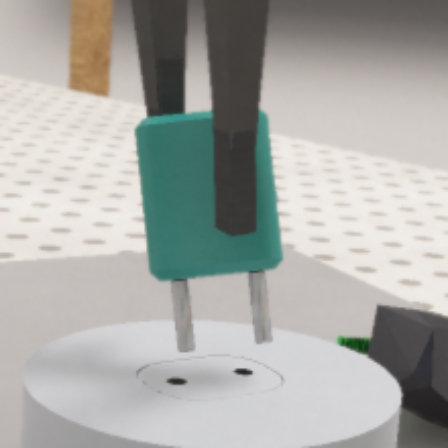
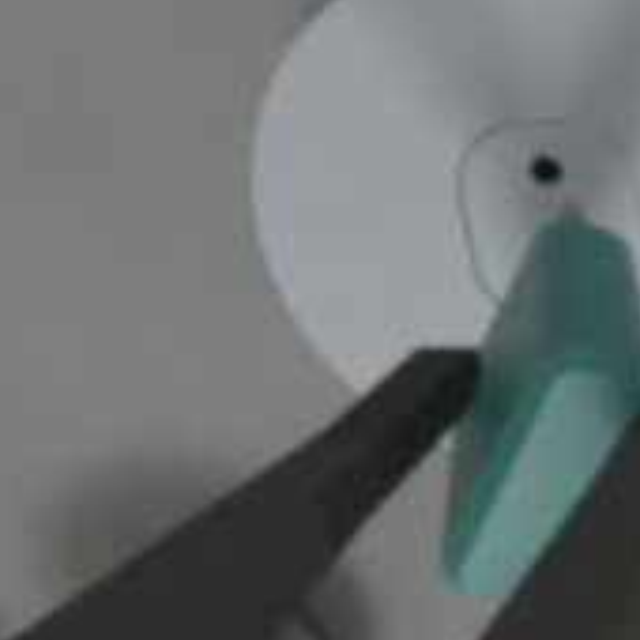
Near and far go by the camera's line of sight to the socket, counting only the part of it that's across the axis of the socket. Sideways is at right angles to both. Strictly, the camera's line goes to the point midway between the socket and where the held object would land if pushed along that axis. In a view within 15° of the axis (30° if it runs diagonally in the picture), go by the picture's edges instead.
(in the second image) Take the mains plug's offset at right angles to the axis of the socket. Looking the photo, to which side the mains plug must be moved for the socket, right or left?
Left

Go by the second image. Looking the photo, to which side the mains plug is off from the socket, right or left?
Right

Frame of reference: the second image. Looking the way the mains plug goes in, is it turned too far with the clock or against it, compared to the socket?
With it

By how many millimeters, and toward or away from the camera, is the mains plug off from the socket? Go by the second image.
2.7 mm away from the camera.

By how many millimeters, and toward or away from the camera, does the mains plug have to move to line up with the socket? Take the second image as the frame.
2.7 mm toward the camera.

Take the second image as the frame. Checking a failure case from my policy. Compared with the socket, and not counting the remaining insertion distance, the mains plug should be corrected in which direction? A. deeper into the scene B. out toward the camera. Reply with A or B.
B

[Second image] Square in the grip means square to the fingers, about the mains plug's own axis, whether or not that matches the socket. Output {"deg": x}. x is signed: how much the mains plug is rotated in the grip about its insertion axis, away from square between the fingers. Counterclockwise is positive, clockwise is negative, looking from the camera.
{"deg": -32}

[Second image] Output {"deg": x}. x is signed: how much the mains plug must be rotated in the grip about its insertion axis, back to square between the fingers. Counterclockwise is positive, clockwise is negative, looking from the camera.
{"deg": 32}

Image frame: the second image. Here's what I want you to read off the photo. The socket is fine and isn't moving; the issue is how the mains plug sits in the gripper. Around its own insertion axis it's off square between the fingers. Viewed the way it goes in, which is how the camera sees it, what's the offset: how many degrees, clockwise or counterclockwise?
32 degrees clockwise

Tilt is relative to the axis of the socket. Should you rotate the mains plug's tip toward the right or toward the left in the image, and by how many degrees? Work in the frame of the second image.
Toward the right, 15°

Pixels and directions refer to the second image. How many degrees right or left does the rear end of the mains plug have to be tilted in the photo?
15° left.

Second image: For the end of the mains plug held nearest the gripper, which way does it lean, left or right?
right
